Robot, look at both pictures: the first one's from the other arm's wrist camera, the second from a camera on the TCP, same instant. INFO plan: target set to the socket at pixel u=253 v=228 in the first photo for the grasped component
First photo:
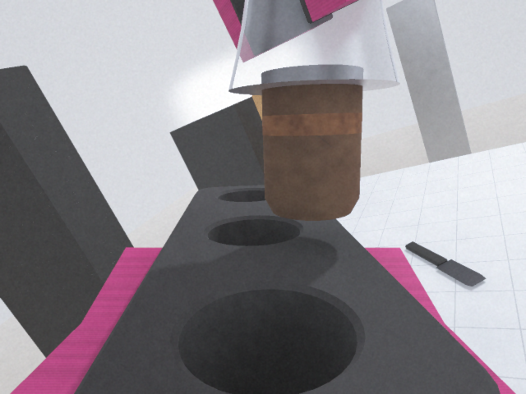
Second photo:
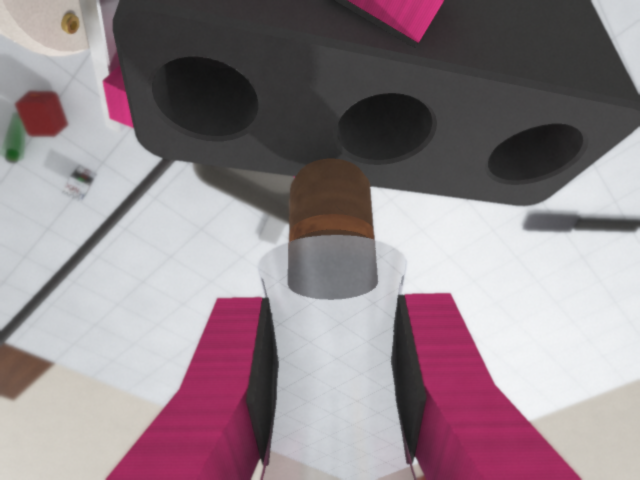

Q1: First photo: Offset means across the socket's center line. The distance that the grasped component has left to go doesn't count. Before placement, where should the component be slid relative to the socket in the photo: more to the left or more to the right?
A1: It should be slid more to the left.
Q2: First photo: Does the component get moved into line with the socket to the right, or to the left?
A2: left
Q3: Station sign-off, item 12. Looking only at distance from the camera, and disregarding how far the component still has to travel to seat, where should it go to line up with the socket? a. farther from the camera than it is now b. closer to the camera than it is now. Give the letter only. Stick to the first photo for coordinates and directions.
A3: a
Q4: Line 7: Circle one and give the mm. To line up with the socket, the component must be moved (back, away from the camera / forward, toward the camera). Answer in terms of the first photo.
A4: Back, away from the camera, 8.6 mm
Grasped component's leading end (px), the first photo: (311, 209)
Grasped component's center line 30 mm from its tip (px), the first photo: (311, 53)
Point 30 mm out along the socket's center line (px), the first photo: (248, 95)
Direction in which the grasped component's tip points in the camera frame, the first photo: [0.03, 0.98, 0.21]
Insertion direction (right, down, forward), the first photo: [0.03, 0.98, 0.21]
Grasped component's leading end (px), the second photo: (330, 180)
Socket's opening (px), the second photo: (384, 132)
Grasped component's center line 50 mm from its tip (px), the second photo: (335, 402)
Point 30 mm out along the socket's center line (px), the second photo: (397, 250)
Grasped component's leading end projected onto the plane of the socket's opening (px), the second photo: (329, 158)
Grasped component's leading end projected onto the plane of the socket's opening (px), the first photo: (311, 240)
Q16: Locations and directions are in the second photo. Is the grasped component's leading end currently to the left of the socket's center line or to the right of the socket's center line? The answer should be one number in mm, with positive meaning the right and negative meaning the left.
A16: -13.3
